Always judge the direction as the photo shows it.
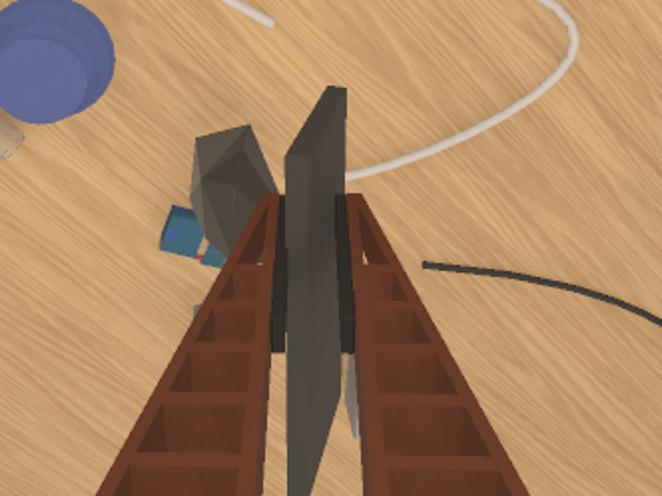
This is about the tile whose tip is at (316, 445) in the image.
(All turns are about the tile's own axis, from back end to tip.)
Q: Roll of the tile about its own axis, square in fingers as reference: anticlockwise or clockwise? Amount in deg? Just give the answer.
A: 15° clockwise
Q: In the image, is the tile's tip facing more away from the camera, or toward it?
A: away
